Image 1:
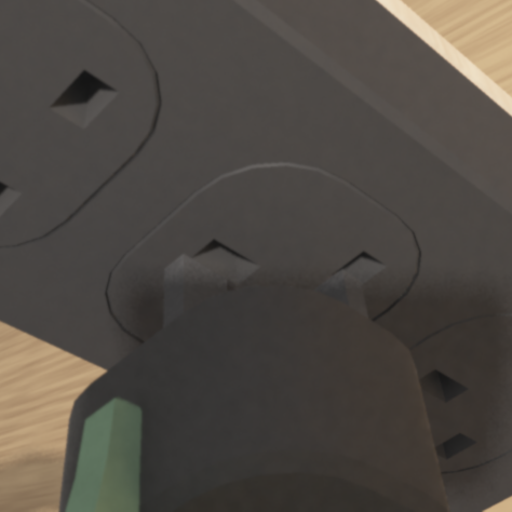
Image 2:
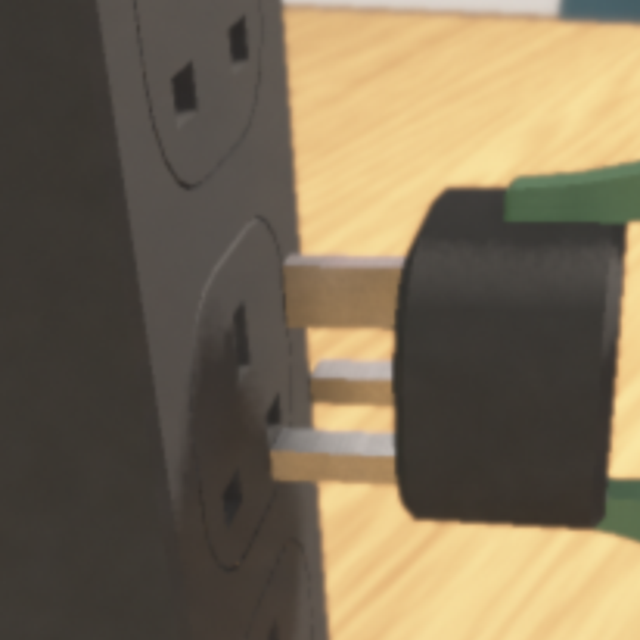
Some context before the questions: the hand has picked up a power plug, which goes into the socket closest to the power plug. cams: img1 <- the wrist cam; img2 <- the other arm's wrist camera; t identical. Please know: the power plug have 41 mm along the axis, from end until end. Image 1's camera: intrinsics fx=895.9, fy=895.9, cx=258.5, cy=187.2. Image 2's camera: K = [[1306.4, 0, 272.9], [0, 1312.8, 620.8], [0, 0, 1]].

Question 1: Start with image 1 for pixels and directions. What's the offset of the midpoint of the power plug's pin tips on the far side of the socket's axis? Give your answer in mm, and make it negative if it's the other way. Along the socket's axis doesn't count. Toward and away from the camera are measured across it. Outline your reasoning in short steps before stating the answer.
Image 1: leading end at [234, 294], socket at [262, 283]
Image 2: leading end at [289, 347], socket at [247, 393]
Let g be the gap along the axis, d the offset away from image 1's camera, and s the offset to the right in image 1
s ≈ -4.3 mm
In image 1 it looks 1.2 mm out along the axis: 0.74 g + 0.67 d + 0.01 s = 1.2
In image 2 it looks 5.2 mm out along the axis: 0.96 g - 0.09 d + 0.26 s = 5.2
Solving: g = 6.1 mm, d = -4.9 mm
Final answer: -4.9
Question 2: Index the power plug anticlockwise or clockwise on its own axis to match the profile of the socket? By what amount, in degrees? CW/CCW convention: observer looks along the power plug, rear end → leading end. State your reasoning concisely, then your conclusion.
Across its leading end, its midline runs from [170, 342] to [305, 242]
Matched to the socket, that would run from [172, 343] to [303, 240]
So it's rolled about 2° clockwise
Final answer: 2° anticlockwise
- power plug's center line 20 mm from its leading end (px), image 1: [241, 412]
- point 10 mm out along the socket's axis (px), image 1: [267, 335]
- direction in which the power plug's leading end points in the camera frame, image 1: [-0.06, -0.66, 0.75]
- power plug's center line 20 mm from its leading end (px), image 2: [444, 351]
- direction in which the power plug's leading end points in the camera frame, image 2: [-0.97, -0.08, 0.25]
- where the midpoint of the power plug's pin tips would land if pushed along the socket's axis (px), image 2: [243, 346]
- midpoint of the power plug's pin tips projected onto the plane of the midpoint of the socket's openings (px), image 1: [233, 263]
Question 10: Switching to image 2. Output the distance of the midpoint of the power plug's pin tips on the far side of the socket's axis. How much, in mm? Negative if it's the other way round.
-2.4
